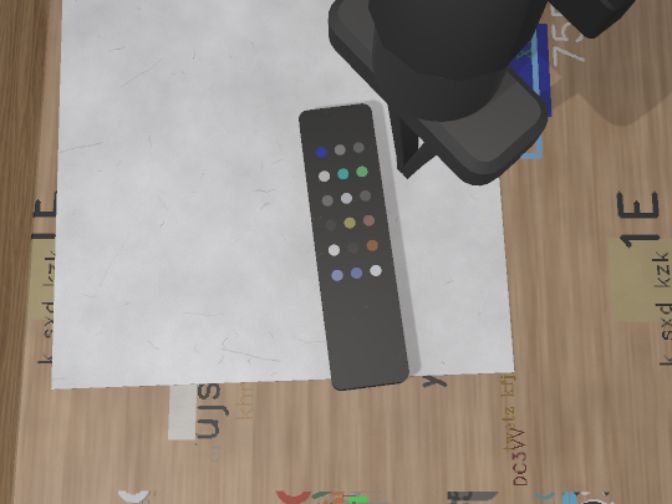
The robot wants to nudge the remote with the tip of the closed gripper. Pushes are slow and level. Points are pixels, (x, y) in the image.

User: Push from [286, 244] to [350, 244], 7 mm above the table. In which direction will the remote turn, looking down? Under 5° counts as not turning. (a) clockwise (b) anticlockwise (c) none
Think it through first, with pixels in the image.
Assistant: In the image, it goes mostly right.
The center of mass is at [352, 244].
The push's line passes through the center of mass.
Pushing right, through the center of mass, slides it with almost no turn.
Answer: c
